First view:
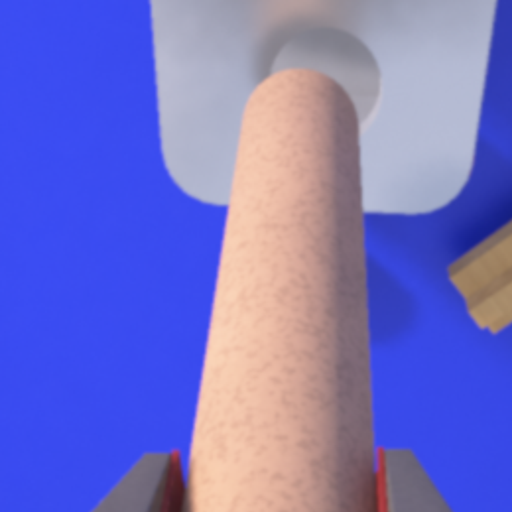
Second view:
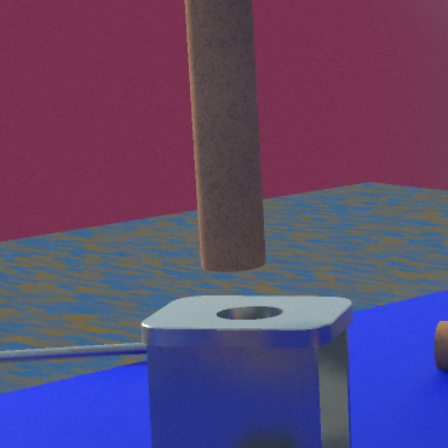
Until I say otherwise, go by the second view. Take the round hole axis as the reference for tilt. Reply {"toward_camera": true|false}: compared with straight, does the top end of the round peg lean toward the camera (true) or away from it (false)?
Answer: {"toward_camera": true}
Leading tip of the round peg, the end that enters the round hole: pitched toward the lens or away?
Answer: Away
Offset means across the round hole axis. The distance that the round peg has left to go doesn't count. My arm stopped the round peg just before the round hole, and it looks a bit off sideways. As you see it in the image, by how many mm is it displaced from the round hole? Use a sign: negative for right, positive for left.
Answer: +4 mm
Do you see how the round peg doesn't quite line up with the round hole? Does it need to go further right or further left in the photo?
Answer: It needs to go further right.
